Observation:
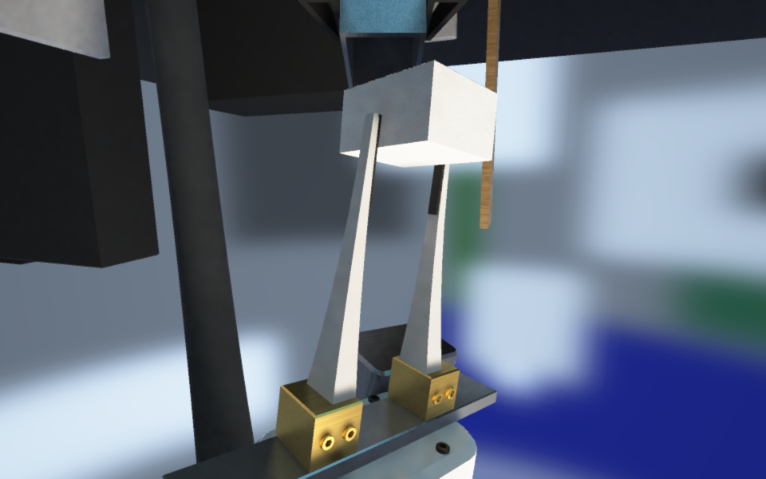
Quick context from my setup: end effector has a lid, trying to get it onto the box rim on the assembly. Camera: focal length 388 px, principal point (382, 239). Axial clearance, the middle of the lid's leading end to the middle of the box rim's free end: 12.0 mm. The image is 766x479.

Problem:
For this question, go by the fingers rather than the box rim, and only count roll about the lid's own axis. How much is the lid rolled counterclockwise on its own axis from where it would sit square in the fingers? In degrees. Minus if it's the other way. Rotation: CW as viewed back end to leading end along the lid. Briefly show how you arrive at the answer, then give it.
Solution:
Across its leading end, its midline runs from (378, 102) to (469, 77)
Square in the fingers, that would run from (378, 102) to (469, 77)
So it's rolled about 0°
=> 0
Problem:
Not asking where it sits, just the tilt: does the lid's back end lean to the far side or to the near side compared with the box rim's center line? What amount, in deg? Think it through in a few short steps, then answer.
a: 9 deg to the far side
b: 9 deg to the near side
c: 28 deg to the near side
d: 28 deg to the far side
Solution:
Leading end at (418, 91)
20 mm back along its center line: (413, 153)
If it were straight, that would be at (419, 150)
The difference has a component of 3.4 px to the far side
At about 1.08 px/mm, that's 3.4 / 1.08 = 3.1 mm
Its back end leans asin(3.1 / 20) = 9° that way, so its leading end points to the near side
=> a
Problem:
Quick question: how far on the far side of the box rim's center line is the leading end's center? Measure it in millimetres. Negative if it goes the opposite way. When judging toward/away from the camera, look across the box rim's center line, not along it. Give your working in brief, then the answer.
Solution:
Leading end at (418, 91), box rim at (383, 65)
Gap along the axis ≈ 12.0 mm
Pushed straight on, it lands at (418, 56)
Its miss has a component of 7.8 px to the near side
Scale that way ≈ 1.73 px/mm
Offset = 7.8 / 1.73 = 4.5 mm
=> -4.5
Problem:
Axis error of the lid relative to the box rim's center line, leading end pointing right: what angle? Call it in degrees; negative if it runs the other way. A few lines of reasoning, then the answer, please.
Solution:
Leading end at (418, 91)
20 mm back along its center line: (413, 153)
If it were straight, that would be at (419, 150)
The difference has a component of 5.3 px left
At about 3.1 px/mm, that's 5.3 / 3.1 = 1.7 mm
Its back end leans asin(1.7 / 20) = 5° that way, so its leading end points right
=> 5
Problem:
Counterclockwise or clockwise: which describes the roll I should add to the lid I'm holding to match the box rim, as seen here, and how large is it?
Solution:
Counterclockwise, 43°.
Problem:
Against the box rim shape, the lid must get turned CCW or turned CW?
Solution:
CCW
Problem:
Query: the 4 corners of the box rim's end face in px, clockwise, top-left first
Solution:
(339, 32), (426, 32), (416, 90), (349, 90)
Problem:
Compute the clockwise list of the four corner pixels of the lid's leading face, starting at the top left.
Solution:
(344, 89), (434, 59), (497, 93), (407, 112)
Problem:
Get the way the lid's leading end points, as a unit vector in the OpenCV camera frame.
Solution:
[0.08, -1.00, -0.04]
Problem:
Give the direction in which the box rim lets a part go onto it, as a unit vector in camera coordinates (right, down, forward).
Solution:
[0.00, -0.99, 0.12]
